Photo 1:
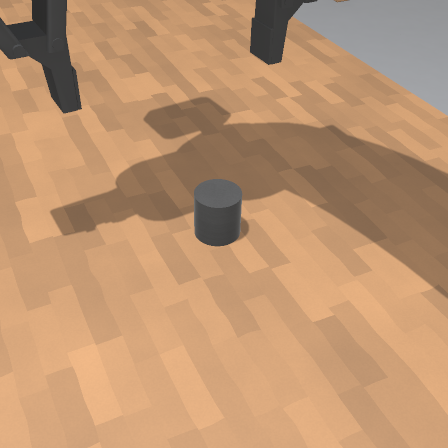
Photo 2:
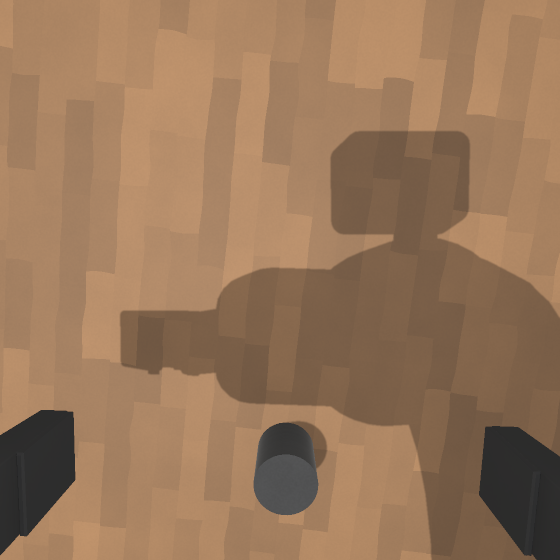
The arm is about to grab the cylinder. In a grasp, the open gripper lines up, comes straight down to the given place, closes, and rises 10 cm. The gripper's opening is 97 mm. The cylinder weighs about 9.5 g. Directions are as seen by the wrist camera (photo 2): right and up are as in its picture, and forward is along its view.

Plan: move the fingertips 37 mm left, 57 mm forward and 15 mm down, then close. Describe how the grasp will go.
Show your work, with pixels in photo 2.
Open fingertips: (56, 422) and (308, 431)
Their height above the table: 14 mm
Way in: a finger hits the cylinder at (310, 467).
Answer: A finger hits the cylinder on the way in.

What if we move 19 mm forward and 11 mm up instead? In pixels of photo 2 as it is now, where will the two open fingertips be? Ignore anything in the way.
(109, 379) and (447, 391)

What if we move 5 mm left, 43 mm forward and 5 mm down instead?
(126, 407) and (403, 417)
